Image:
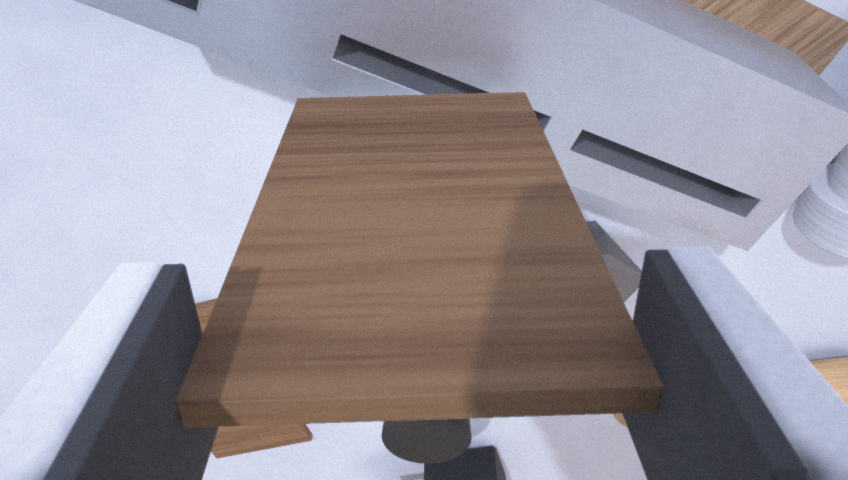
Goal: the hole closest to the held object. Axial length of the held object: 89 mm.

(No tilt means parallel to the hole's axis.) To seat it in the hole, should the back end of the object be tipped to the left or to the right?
left
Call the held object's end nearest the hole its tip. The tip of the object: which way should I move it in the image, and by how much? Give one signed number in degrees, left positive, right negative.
-2°
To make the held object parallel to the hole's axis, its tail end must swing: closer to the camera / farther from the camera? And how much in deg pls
7° farther
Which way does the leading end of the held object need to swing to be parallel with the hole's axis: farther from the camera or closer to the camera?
Closer
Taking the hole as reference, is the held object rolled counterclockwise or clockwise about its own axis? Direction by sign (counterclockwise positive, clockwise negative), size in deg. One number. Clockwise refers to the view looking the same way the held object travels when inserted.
23
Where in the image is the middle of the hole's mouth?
[444, 89]
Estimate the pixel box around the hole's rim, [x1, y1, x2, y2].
[332, 34, 551, 138]
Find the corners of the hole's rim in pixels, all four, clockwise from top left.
[340, 34], [551, 117], [539, 138], [332, 58]
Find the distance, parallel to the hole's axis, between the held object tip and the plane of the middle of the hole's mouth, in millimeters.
7.5 mm
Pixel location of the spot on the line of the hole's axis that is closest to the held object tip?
[444, 104]
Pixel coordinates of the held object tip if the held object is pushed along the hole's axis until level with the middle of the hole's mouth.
[413, 87]
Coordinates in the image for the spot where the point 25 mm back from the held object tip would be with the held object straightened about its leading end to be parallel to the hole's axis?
[407, 164]
